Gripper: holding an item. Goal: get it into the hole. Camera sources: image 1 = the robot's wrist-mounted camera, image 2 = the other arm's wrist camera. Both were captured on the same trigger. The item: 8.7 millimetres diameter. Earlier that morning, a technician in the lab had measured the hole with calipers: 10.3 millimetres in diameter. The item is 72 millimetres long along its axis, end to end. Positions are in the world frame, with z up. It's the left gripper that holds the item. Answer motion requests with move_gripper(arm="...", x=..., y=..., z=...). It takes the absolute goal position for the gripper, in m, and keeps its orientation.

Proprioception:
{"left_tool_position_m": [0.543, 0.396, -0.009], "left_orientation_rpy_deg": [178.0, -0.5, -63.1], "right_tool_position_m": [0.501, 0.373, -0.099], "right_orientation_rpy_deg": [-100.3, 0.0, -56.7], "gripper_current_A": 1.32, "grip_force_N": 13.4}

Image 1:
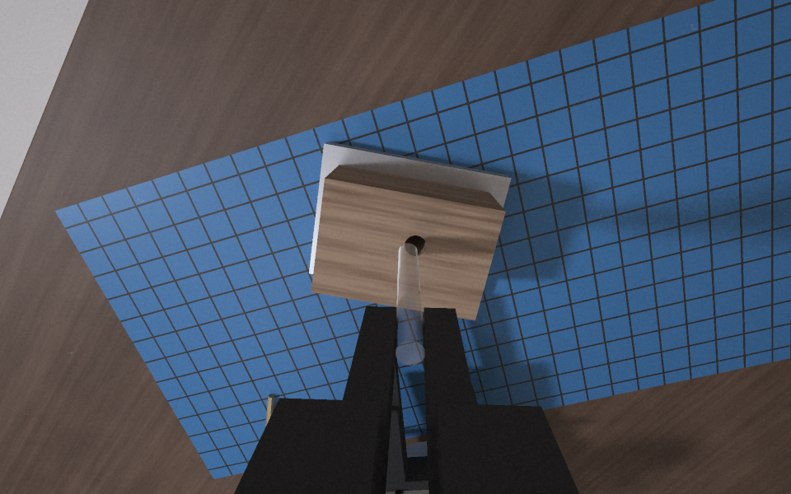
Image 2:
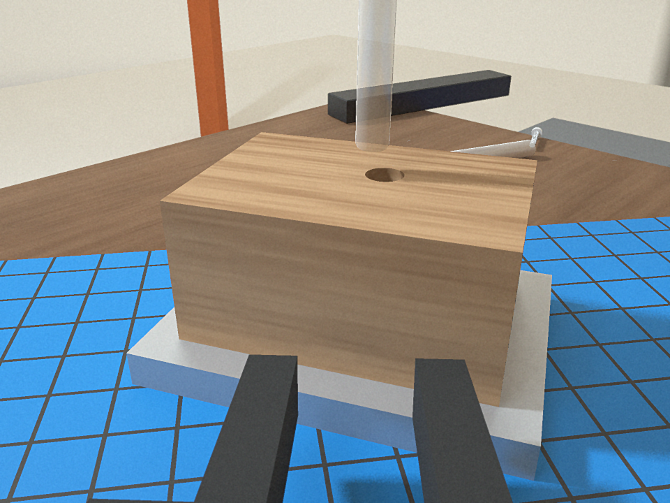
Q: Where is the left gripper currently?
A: [0.543, 0.396, -0.009]

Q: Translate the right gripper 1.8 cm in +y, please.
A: move_gripper(arm="right", x=0.501, y=0.391, z=-0.099)
